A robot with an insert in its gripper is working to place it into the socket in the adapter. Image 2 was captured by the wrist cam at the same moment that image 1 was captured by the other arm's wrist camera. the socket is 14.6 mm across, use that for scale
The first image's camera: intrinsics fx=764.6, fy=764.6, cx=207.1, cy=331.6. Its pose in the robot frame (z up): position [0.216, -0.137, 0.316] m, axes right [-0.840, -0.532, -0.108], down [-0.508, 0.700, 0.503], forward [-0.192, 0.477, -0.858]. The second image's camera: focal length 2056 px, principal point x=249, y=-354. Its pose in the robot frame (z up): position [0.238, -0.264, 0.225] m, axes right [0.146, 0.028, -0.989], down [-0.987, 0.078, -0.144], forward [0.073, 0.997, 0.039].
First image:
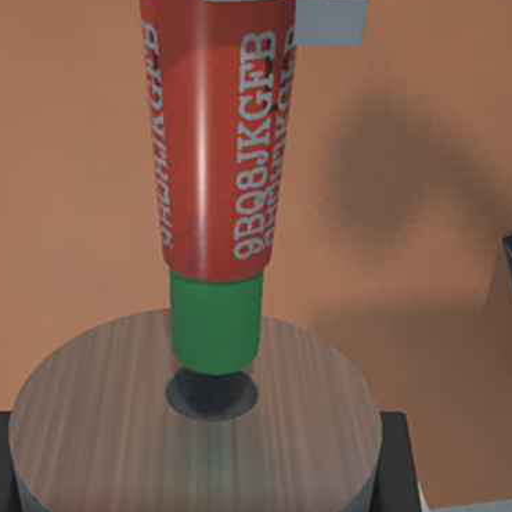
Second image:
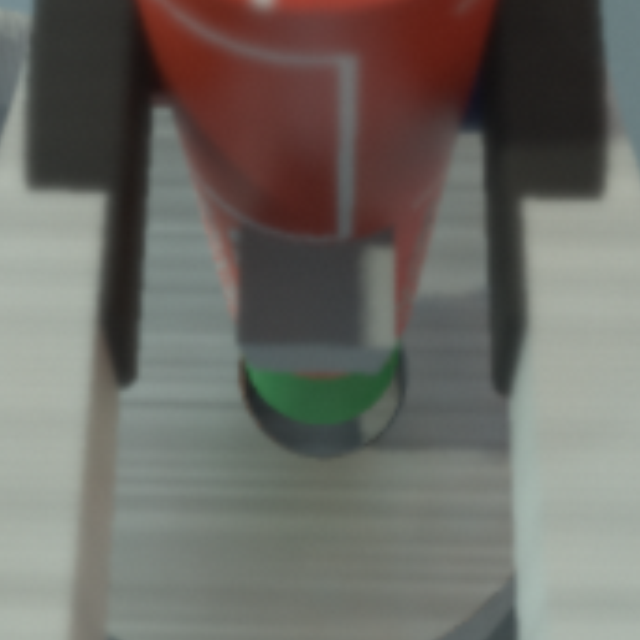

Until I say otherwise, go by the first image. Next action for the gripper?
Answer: It's lined up and straight, so guide it straight in.
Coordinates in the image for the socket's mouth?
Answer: x=211, y=389
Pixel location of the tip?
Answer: x=215, y=348
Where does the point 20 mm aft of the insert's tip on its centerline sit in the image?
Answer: x=217, y=232
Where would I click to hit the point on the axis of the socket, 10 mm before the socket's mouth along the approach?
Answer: x=212, y=338
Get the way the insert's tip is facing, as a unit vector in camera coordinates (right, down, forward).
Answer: [-0.01, 0.82, 0.58]
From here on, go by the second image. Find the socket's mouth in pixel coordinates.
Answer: x=322, y=370
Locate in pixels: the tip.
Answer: x=321, y=347
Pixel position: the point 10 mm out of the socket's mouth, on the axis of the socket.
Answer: x=322, y=335
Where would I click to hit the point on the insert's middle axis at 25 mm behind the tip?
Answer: x=319, y=245
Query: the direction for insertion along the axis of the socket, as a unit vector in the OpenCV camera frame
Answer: [0.03, 0.59, 0.81]
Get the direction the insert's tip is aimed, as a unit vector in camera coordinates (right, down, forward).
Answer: [0.03, 0.59, 0.81]
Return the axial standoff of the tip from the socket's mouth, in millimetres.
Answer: 8
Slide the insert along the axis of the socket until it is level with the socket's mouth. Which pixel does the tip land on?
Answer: x=321, y=375
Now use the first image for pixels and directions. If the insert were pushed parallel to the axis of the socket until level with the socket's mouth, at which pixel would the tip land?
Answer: x=214, y=389
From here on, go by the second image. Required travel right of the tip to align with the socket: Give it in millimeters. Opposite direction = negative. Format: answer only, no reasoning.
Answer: 0
